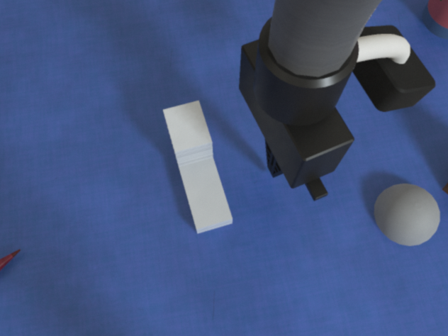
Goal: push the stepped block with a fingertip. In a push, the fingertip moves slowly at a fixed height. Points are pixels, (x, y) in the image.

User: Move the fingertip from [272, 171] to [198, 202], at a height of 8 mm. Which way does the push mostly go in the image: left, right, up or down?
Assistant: left

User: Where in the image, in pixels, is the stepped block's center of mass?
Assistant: [194, 156]

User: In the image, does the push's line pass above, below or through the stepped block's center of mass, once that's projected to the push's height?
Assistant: Below it

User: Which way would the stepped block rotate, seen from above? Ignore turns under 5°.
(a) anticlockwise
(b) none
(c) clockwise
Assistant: c
